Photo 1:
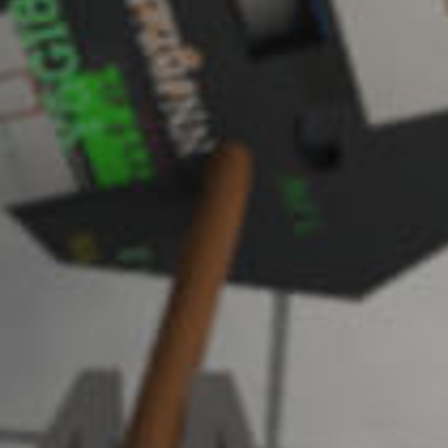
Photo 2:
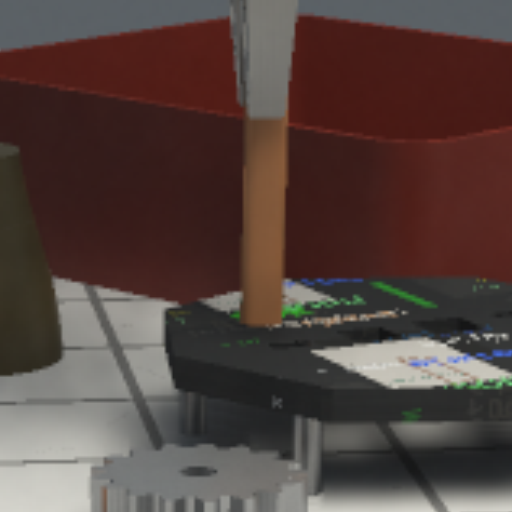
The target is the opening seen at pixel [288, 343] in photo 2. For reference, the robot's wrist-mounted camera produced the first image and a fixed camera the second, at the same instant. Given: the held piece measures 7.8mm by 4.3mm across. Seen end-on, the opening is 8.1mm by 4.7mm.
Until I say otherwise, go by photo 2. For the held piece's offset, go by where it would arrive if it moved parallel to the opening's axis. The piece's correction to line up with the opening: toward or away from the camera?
Toward

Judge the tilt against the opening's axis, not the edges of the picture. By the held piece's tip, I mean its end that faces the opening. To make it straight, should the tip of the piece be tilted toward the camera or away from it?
The tip should be tilted 4.7° away from the camera.

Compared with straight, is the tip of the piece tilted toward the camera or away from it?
The tip is tilted 4.7° toward the camera.

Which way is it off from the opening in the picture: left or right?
Left
